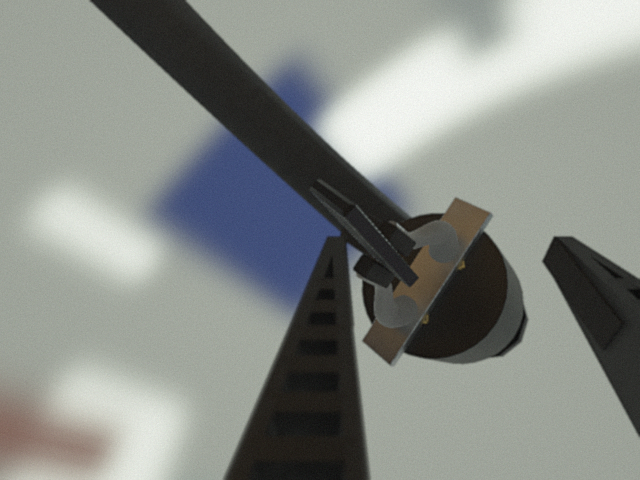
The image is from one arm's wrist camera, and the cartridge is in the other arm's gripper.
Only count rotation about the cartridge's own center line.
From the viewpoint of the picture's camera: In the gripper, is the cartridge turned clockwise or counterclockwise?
clockwise

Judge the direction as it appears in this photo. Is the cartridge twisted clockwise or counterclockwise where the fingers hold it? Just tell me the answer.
clockwise

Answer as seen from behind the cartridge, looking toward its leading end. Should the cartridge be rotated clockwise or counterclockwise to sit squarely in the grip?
clockwise
